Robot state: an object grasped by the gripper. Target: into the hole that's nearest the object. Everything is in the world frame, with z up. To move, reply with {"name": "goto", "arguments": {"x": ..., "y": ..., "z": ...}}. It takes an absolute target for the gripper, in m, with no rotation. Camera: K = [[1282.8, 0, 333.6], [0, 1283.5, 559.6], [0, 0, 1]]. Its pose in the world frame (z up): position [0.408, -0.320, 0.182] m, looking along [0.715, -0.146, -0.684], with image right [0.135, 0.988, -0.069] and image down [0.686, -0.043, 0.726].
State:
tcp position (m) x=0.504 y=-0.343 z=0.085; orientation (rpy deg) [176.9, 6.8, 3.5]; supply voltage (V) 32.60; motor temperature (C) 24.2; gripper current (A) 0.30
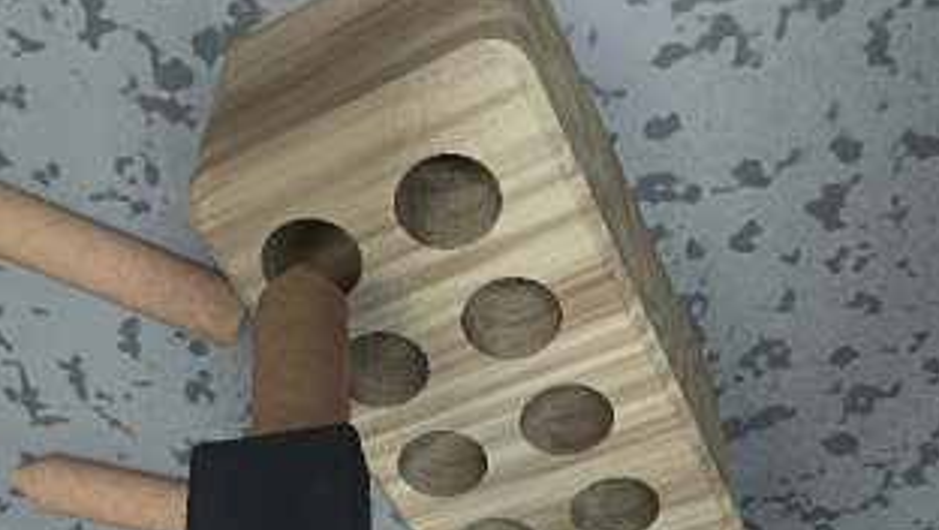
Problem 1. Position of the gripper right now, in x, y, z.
x=0.504 y=-0.343 z=0.085
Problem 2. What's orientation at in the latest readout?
[176.9, 6.8, 3.5]
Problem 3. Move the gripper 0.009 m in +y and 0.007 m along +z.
{"name": "goto", "arguments": {"x": 0.504, "y": -0.334, "z": 0.092}}
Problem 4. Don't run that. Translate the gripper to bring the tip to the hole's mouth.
{"name": "goto", "arguments": {"x": 0.505, "y": -0.342, "z": 0.081}}
